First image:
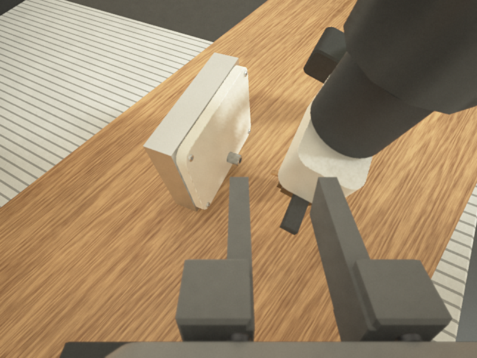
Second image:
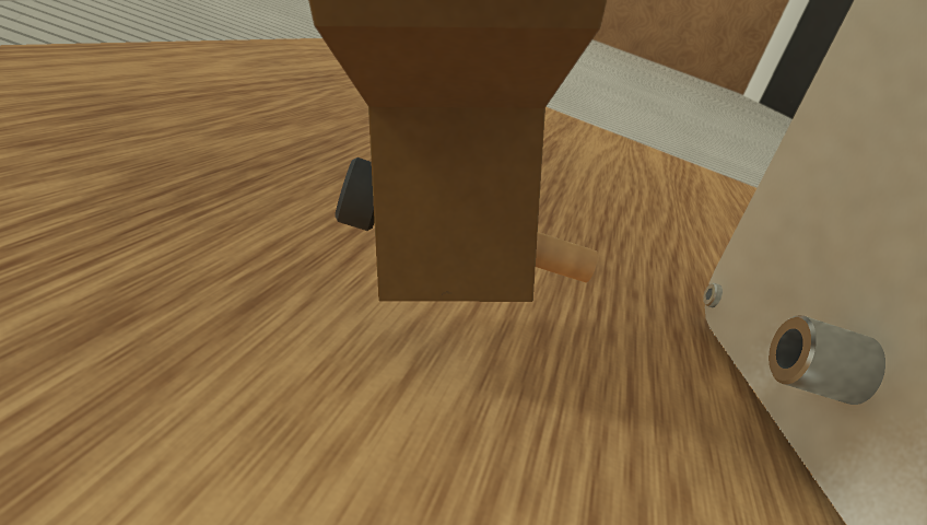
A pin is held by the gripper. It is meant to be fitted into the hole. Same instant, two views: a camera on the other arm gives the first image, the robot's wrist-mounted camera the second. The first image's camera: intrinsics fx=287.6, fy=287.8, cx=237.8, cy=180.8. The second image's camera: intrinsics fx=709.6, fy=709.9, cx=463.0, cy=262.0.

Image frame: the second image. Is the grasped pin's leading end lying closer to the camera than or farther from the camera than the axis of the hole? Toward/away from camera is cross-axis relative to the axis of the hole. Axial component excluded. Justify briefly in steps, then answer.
The second image: tip at (590, 266), hole at (789, 348)
The first image: tip at (271, 171), hole at (240, 160)
Let g be the gap along the axis, d the offset away from the second image's camera, and s the offset downward in the second image
s ≈ -2.4 mm
In the second image it looks 24.3 mm out along the axis: 0.84 g + 0.54 d + 0.01 s = 24.3
In the first image it looks 0.5 mm across the axis (down is positive): 0.98 d + 0.21 s = 0.5
Solving: g = 28.3 mm, d = 1.0 mm
=> Farther
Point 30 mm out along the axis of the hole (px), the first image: (274, 172)
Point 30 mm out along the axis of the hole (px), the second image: (574, 281)
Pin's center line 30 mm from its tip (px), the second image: (359, 193)
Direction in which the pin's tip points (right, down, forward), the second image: [0.95, 0.29, 0.13]
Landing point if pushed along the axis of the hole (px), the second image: (790, 329)
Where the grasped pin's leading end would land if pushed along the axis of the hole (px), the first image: (239, 161)
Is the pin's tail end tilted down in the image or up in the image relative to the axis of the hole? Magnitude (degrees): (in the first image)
0°
